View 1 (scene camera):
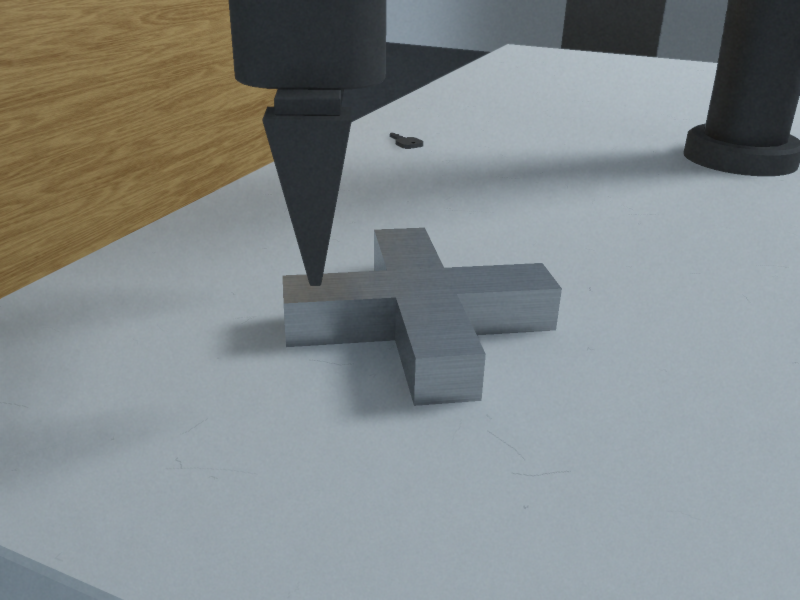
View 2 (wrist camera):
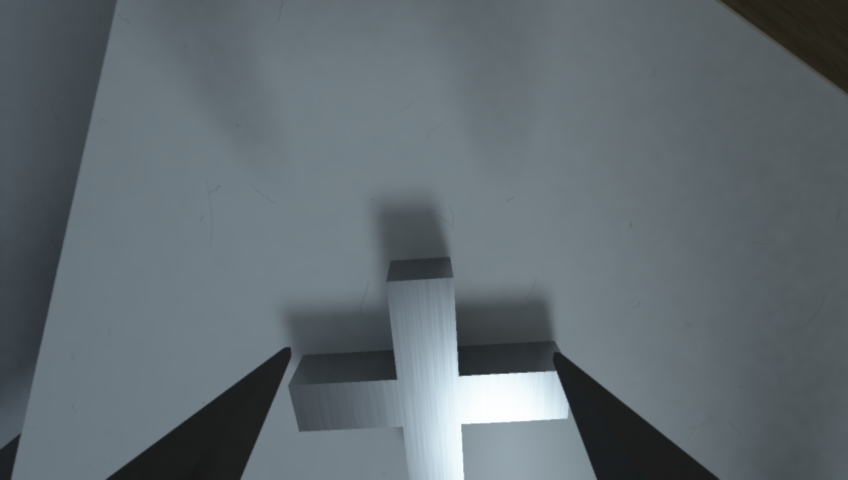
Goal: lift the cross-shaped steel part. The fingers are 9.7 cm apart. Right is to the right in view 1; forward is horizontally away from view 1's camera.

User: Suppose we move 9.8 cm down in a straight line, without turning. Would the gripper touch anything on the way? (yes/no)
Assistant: yes
